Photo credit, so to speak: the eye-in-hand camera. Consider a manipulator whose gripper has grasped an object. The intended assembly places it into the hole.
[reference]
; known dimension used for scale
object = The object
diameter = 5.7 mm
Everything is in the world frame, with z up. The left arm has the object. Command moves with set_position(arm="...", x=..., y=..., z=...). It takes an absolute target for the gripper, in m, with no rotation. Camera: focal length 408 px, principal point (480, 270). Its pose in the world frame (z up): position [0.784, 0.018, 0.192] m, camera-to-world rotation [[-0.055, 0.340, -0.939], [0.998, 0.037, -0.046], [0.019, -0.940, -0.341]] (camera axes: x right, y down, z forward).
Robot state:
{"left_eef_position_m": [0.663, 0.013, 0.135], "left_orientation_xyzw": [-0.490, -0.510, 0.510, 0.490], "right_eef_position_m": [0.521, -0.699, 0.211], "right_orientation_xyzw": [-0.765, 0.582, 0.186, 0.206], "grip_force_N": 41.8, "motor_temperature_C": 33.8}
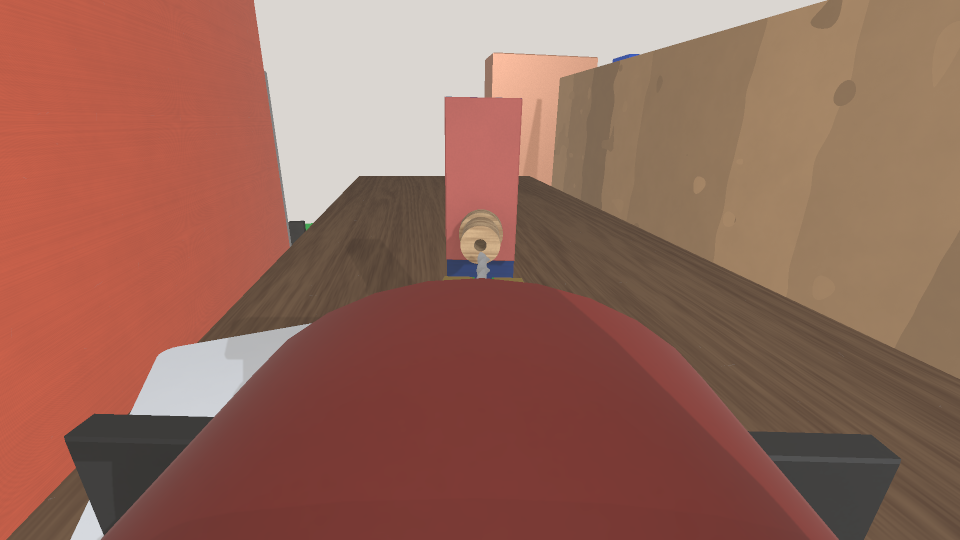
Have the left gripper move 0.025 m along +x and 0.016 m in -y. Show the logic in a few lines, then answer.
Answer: Now at [0.663, 0.013, 0.135]
Move by [0.025, -0.016, 0.000]
x: 0.663 + 0.025 = 0.688
y: 0.013 - 0.016 = -0.003
z: 0.135 + 0.000 = 0.135
Answer: set_position(arm="left", x=0.688, y=-0.003, z=0.135)
